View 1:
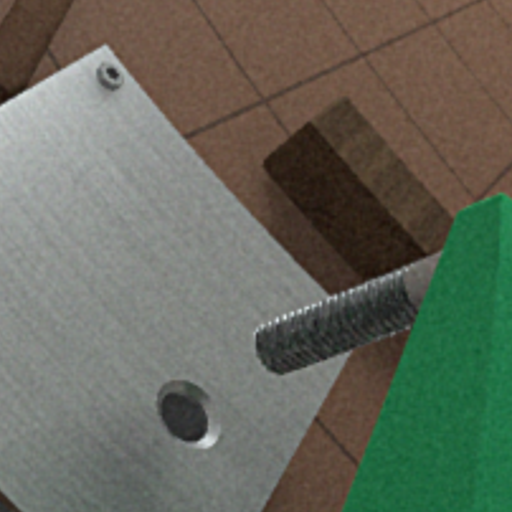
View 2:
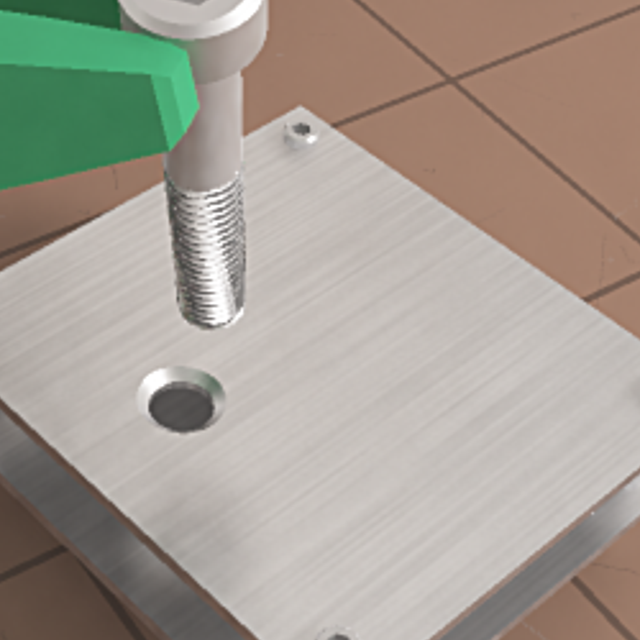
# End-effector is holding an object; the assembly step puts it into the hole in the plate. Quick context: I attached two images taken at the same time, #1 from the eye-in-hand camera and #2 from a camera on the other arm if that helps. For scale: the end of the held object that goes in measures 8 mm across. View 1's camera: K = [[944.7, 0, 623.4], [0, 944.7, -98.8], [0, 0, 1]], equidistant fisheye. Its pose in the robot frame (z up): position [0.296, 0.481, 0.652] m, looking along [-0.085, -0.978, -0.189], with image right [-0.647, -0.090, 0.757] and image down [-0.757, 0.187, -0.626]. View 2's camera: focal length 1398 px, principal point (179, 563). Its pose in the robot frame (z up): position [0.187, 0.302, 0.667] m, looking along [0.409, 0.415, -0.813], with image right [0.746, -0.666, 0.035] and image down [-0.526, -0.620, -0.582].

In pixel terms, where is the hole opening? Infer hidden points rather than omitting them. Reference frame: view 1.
(188, 414)
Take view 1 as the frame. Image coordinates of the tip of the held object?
(270, 350)
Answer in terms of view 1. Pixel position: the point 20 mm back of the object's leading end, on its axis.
(385, 306)
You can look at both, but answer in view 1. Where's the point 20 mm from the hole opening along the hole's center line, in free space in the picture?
(263, 366)
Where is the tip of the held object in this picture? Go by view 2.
(212, 302)
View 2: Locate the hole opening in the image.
(181, 399)
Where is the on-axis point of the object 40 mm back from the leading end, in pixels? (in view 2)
(196, 53)
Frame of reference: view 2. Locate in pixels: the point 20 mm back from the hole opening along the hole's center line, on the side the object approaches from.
(188, 281)
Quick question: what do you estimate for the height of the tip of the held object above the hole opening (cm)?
1.94 cm
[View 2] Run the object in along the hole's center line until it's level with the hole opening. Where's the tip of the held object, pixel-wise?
(203, 415)
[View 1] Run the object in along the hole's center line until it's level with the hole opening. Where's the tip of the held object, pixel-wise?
(198, 397)
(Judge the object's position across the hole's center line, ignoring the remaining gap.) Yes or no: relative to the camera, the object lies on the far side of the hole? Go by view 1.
Yes
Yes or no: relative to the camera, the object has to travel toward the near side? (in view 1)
Yes
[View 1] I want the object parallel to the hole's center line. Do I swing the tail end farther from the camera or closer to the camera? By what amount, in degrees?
closer, 10°
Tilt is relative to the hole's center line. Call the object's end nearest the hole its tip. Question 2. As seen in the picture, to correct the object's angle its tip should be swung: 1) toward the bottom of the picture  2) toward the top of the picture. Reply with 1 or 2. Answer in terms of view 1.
1
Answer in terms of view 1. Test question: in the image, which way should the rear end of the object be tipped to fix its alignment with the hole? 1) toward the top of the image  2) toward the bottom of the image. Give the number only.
1
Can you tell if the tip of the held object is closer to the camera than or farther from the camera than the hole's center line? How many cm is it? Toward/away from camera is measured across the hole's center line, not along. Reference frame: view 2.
closer, 0.26 cm
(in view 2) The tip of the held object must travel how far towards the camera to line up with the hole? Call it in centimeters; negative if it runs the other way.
-0.26
